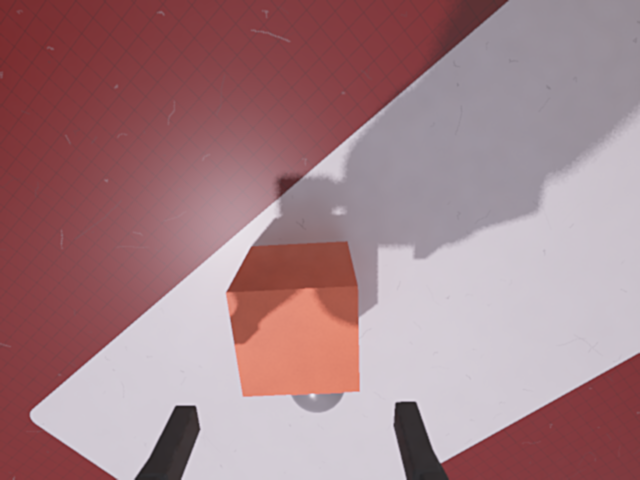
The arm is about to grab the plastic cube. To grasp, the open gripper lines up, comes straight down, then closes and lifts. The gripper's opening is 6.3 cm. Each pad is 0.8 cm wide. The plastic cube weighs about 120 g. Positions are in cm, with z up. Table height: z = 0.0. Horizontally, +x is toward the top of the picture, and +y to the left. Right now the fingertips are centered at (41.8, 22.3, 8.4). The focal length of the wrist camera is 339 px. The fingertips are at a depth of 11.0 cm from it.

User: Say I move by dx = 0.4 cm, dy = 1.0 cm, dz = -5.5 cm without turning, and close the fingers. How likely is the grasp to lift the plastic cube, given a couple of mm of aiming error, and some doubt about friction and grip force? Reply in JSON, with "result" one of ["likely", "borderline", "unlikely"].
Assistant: {"result": "borderline"}

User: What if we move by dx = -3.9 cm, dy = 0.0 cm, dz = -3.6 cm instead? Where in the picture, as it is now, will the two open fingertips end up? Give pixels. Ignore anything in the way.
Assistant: (235, 417) and (371, 415)

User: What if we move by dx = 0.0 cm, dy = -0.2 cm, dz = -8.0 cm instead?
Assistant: (251, 295) and (366, 293)
